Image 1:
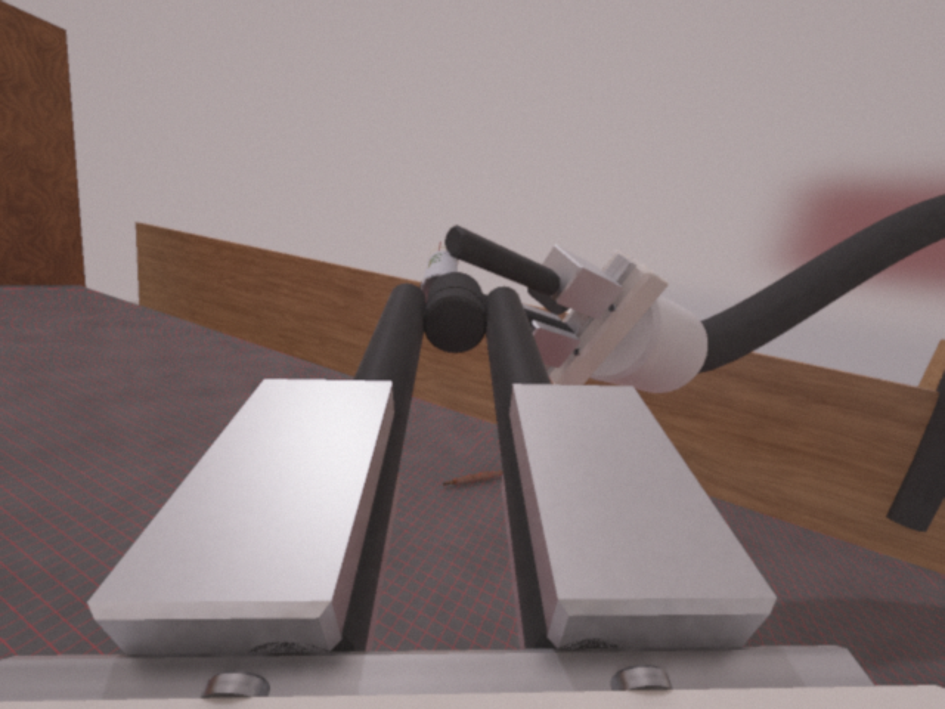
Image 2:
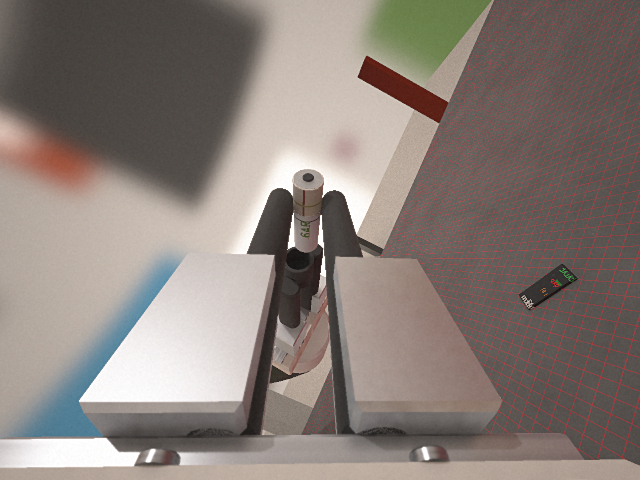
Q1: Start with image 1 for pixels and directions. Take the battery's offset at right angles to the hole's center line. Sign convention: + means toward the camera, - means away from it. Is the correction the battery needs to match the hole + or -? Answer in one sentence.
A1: The correction is +.
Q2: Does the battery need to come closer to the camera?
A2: Yes.
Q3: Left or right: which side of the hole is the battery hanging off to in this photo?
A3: left
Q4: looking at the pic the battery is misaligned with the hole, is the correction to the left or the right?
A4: to the right
